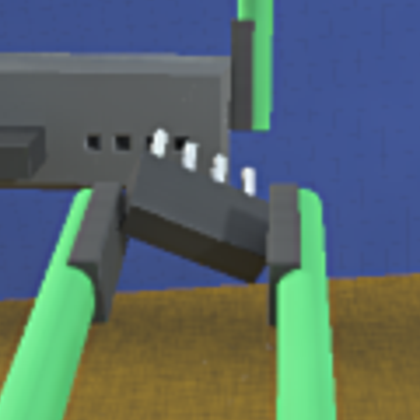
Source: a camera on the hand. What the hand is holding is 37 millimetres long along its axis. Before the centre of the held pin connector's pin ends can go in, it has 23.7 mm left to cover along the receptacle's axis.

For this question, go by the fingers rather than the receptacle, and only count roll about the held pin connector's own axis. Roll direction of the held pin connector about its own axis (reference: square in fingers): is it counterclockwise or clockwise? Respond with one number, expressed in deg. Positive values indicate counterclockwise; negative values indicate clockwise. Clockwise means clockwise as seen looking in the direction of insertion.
-27
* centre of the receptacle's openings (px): (136, 144)
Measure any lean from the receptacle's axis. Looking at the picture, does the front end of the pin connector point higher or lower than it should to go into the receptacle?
higher
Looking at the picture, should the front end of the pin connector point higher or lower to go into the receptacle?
lower
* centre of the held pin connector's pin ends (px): (205, 153)
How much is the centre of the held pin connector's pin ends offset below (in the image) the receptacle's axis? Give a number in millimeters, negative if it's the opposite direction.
-3
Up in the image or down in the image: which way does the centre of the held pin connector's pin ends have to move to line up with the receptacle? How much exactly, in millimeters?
down, 3 mm
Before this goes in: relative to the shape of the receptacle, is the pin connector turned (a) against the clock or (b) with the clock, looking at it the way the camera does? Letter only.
b
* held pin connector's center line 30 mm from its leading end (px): (196, 227)
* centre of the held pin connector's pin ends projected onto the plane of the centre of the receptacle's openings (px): (207, 131)
